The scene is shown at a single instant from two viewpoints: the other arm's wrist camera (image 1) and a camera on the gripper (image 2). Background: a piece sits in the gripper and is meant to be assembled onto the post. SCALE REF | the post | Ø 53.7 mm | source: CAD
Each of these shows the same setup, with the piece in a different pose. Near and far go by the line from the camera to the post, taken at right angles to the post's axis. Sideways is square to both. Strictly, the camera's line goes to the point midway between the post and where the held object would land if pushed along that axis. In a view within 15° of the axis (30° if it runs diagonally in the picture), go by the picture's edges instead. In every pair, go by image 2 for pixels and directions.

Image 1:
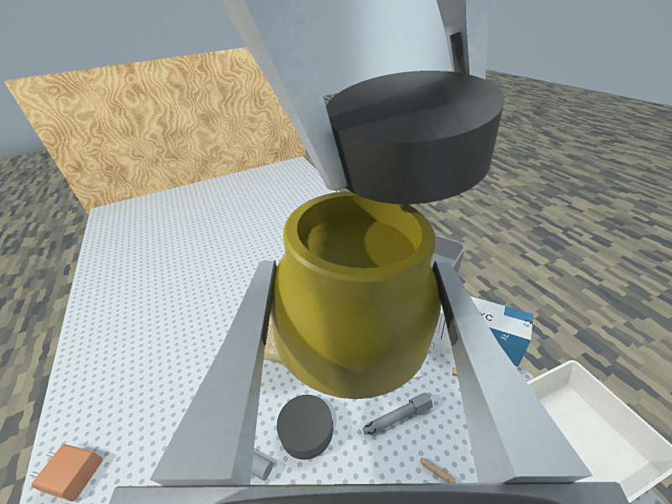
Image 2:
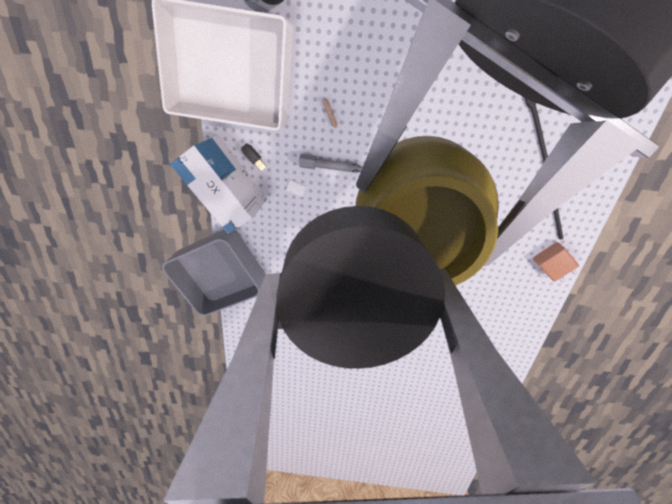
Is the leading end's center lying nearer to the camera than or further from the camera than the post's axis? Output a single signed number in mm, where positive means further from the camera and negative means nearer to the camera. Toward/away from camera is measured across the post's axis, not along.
10
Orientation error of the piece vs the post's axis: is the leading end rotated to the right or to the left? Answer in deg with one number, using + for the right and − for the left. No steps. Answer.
-10

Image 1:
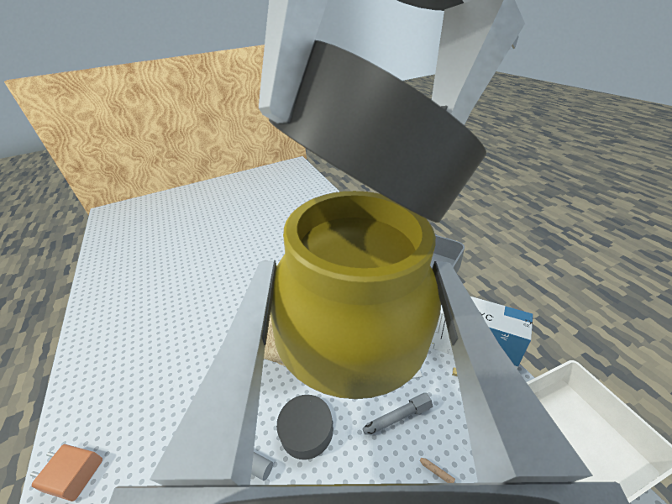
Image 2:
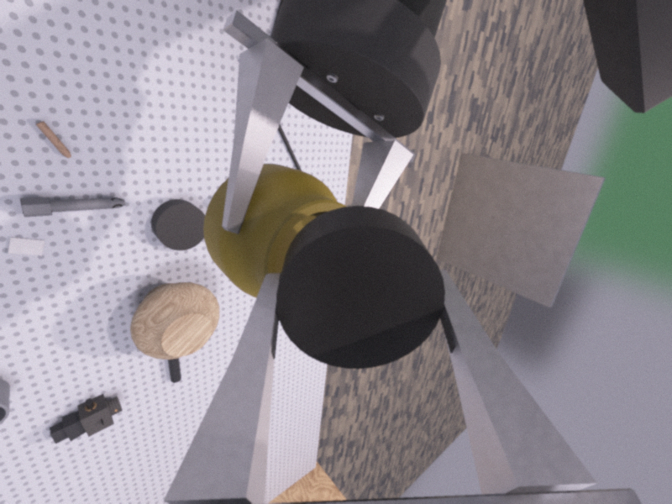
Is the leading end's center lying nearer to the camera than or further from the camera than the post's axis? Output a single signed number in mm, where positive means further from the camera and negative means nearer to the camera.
2
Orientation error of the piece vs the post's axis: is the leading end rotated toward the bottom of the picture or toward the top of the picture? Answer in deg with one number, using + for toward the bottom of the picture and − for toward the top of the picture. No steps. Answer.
-22

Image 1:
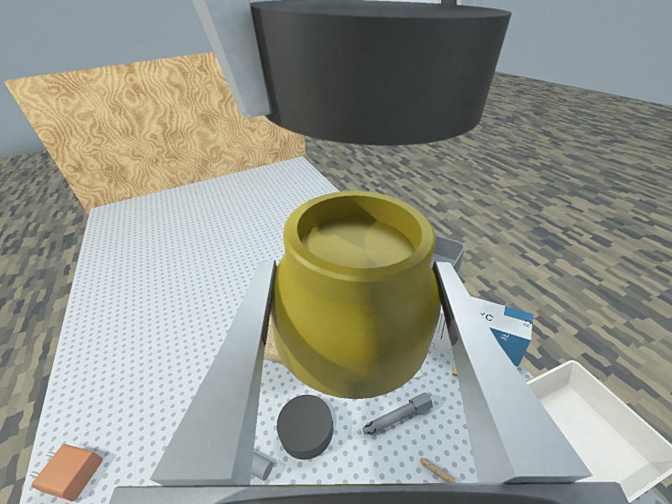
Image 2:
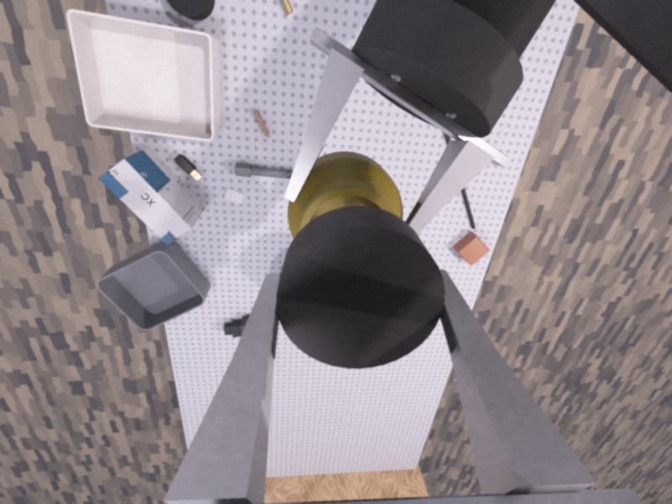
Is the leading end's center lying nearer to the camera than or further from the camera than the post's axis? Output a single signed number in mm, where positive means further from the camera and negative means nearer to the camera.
0
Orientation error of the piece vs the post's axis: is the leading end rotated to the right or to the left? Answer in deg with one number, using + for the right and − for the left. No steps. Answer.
0

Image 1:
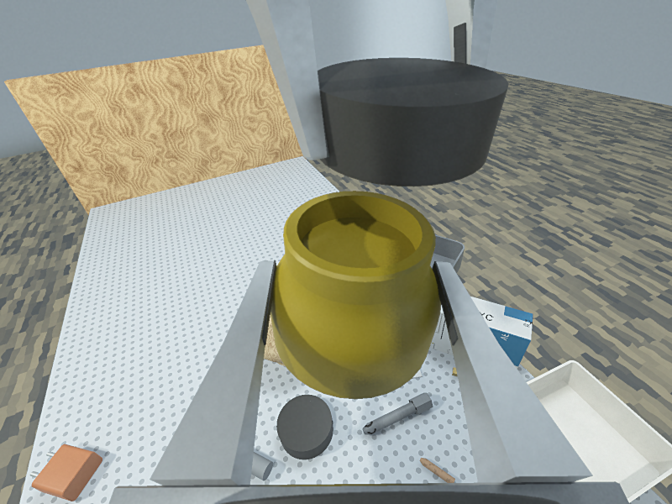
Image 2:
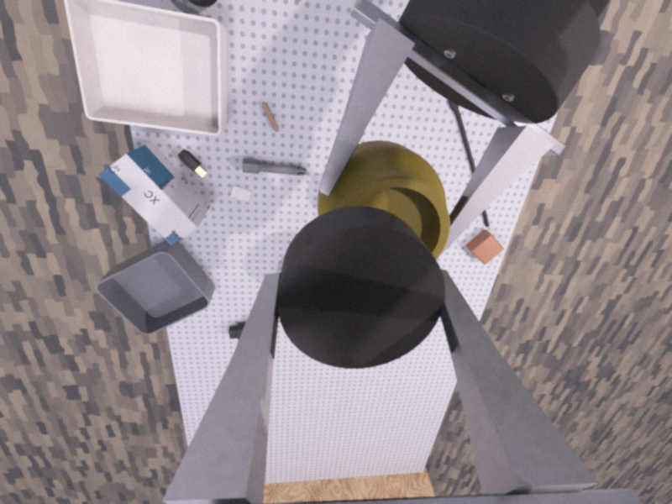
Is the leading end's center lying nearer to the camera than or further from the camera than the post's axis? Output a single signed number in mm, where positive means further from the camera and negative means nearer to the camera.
1
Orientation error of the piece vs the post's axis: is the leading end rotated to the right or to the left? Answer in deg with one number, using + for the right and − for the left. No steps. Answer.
-2

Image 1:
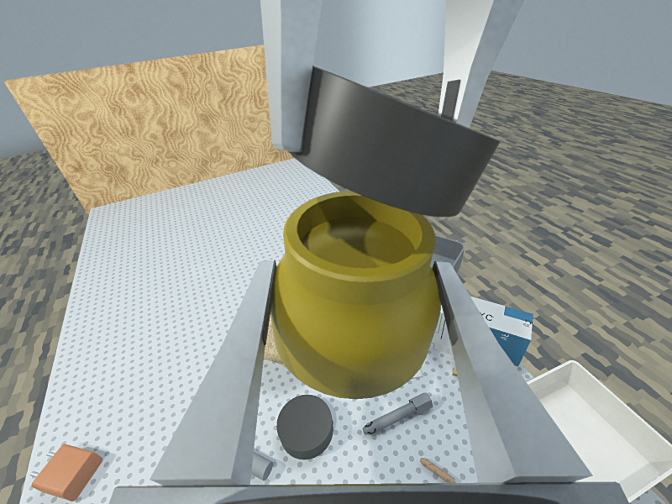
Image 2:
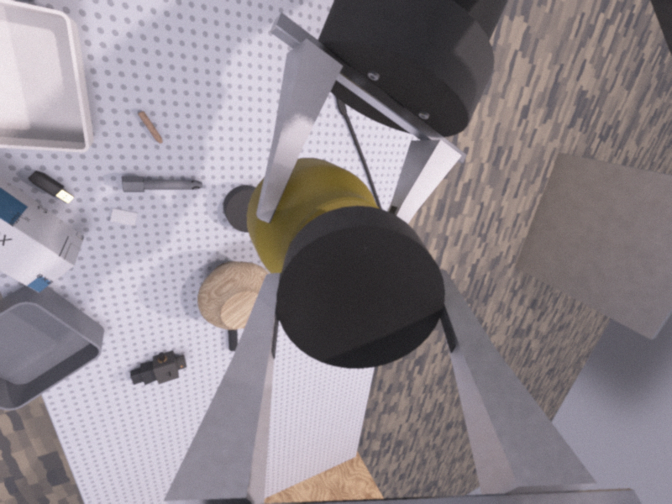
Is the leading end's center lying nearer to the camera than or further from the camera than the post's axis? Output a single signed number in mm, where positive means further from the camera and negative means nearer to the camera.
-3
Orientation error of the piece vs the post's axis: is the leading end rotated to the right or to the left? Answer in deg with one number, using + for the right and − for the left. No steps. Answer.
16
